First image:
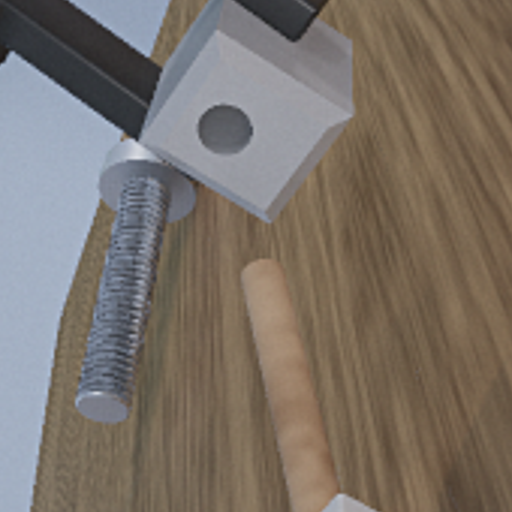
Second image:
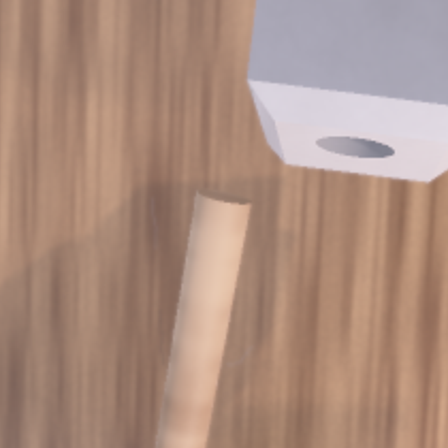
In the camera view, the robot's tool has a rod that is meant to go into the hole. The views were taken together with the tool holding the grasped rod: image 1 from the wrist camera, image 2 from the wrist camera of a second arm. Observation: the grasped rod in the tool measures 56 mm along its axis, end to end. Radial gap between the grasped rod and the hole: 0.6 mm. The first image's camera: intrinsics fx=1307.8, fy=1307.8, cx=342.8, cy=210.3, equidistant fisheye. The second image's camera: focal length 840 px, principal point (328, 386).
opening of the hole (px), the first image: (224, 130)
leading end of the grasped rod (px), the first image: (262, 274)
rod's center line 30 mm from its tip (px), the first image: (308, 467)
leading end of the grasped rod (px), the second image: (224, 196)
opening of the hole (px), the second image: (355, 147)
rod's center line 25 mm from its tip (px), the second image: (185, 416)
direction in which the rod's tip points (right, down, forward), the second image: [0.22, -0.90, -0.37]
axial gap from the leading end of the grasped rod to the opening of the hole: 3.2 mm
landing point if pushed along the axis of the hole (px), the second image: (227, 164)
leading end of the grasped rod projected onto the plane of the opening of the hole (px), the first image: (264, 261)

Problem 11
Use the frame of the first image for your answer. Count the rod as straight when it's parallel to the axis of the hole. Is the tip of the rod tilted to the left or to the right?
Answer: The tip is tilted to the left.

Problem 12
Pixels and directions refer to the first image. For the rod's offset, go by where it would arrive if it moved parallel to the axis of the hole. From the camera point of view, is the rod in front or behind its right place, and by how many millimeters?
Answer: Behind, 17.5 mm

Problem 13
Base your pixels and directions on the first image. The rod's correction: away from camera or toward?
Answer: Toward the camera.

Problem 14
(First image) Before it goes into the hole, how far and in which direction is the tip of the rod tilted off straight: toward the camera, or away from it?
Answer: 14.0° toward the camera

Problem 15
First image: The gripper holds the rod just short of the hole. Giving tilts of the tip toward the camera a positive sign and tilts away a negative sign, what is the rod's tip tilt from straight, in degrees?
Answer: +14.0°

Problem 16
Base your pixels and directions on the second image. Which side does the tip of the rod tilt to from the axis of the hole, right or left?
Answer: right
